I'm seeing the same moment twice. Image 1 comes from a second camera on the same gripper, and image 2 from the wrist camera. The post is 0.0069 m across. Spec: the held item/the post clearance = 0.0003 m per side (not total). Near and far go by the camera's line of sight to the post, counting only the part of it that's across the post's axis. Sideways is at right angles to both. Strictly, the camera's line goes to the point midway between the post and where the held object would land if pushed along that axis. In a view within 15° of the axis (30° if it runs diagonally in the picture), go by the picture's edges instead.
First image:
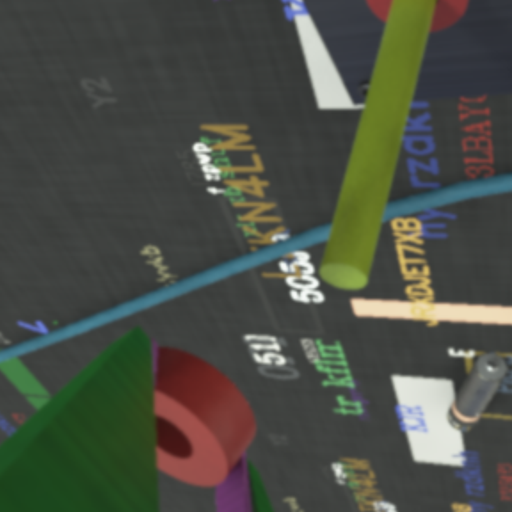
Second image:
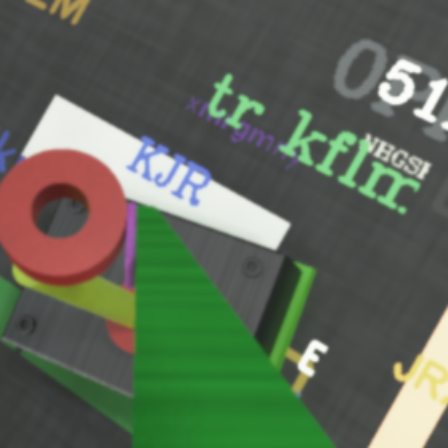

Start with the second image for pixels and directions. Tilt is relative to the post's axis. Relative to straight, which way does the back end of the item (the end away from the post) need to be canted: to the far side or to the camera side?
Far side
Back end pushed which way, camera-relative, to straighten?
Away from the camera.
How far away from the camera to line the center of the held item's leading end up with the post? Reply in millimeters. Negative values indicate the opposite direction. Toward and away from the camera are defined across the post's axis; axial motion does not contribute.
+17.1
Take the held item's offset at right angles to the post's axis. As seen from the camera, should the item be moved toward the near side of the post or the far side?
far
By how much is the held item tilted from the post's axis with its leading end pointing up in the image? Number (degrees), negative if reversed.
-11
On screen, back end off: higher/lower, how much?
Higher, 11°
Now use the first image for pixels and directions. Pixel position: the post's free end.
(343, 276)
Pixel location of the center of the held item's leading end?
(196, 396)
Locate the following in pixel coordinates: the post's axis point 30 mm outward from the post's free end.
(292, 473)
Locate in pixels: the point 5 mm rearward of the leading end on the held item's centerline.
(174, 426)
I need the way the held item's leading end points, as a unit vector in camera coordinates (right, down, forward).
[0.54, -0.64, 0.55]
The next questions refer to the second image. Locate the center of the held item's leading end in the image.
(64, 225)
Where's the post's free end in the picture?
(31, 265)
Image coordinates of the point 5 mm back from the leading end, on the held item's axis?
(61, 214)
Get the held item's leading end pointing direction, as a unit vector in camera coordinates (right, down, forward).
[-0.03, 0.32, 0.95]
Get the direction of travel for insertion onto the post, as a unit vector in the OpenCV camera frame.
[0.32, 0.28, 0.91]
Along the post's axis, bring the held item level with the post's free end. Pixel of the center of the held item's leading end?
(136, 266)
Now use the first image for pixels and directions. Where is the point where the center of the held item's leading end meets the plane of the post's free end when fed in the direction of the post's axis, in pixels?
(256, 205)
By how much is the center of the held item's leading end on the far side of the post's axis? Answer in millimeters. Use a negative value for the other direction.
-12.4
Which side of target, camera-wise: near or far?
Near.
